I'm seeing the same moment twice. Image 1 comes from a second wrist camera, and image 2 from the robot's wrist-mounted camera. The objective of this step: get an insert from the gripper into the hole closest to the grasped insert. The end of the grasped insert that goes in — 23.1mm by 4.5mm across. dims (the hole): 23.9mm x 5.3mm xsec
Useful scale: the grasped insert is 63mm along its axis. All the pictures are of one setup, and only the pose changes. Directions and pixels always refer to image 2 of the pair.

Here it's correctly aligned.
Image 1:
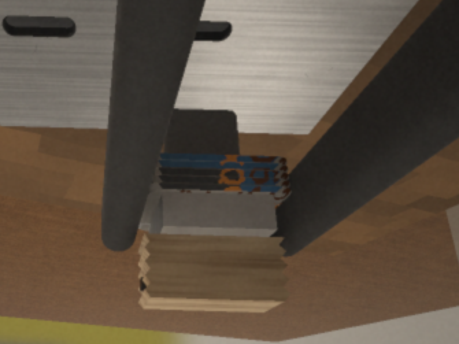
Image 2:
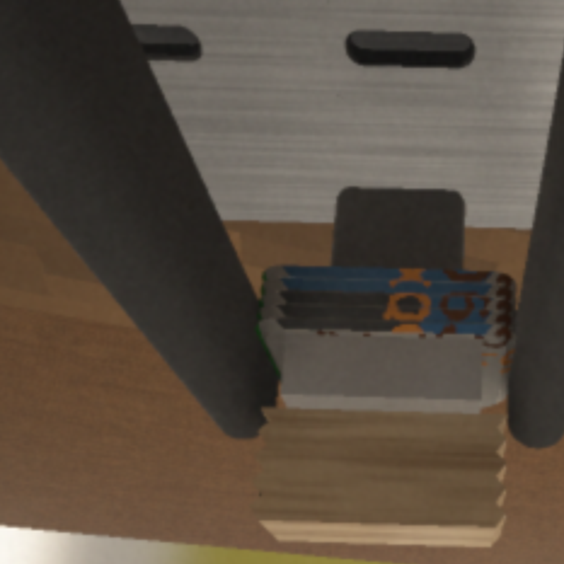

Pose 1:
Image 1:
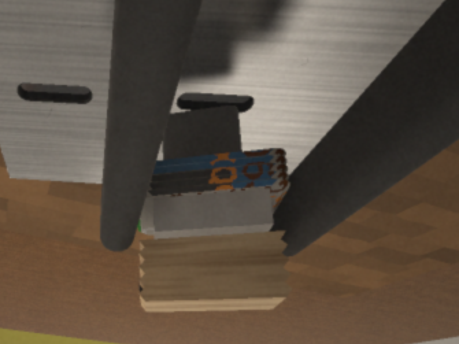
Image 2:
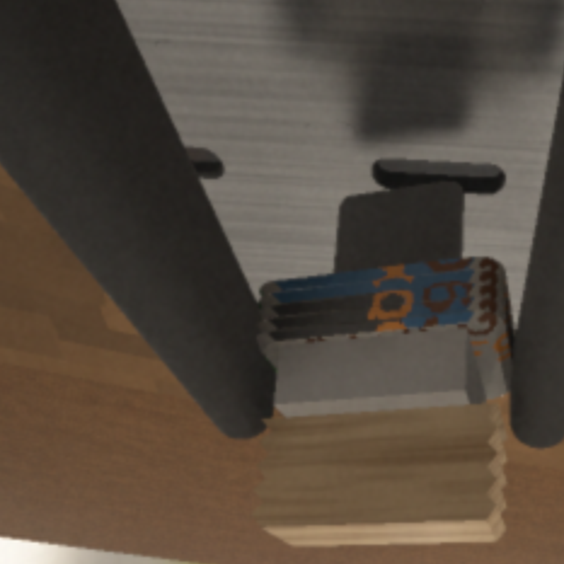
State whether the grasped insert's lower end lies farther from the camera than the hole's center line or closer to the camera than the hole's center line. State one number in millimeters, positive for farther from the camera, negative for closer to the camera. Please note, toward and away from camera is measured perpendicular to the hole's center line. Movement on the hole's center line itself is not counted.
-1.7

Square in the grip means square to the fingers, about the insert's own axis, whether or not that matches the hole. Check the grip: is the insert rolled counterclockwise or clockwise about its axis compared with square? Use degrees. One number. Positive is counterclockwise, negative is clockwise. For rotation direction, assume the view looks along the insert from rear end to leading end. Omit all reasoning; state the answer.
+12

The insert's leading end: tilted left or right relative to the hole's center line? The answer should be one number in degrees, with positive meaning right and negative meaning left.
-2

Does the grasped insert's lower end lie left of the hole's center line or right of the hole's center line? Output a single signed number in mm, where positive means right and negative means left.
-6.4

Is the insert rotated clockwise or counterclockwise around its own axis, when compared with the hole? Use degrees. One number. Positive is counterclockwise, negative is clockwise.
+12
